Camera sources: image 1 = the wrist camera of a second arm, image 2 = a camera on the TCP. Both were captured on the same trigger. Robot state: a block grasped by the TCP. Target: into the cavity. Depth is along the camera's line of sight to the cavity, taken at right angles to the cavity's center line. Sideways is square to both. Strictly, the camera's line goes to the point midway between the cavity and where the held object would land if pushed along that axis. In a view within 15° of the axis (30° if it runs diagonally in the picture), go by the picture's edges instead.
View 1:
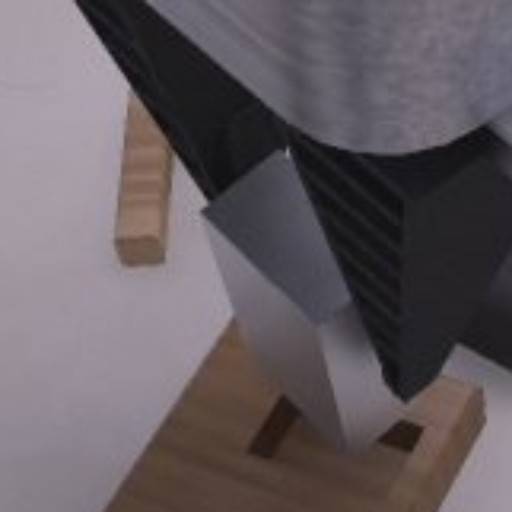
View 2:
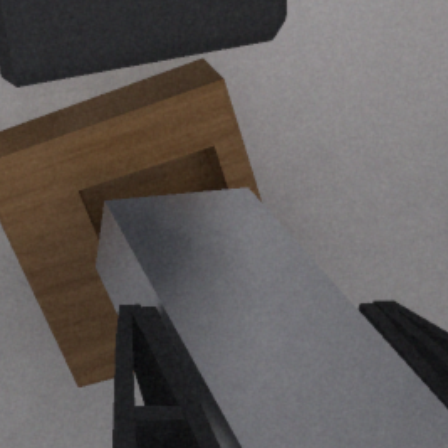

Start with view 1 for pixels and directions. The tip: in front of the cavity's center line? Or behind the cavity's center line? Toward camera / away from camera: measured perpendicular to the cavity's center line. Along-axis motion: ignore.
behind
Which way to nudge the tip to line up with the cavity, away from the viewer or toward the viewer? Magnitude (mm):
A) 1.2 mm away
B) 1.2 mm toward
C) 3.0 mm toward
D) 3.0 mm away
C
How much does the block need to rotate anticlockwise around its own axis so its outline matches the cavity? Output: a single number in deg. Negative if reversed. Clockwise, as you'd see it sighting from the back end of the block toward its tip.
23
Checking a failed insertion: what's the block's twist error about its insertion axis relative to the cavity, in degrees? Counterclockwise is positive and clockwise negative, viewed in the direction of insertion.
-23°
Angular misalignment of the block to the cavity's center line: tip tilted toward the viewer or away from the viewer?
away
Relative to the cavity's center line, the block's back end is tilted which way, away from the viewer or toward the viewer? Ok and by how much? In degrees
toward, 11°
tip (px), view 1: [334, 381]
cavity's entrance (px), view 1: [335, 439]
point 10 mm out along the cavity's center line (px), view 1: [327, 406]
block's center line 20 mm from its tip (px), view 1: [320, 327]
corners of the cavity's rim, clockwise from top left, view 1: [290, 380], [425, 427], [383, 502], [245, 451]
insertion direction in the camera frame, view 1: [0.03, 0.55, 0.83]
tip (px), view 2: [170, 228]
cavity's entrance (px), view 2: [157, 202]
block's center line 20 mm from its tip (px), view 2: [235, 326]
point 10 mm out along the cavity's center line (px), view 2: [174, 235]
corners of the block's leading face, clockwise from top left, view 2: [104, 200], [247, 187], [230, 253], [95, 267]
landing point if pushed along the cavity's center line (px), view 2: [150, 188]
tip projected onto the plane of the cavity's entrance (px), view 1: [343, 423]
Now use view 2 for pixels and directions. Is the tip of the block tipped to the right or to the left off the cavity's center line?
left
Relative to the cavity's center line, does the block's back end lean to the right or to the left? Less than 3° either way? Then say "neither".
right
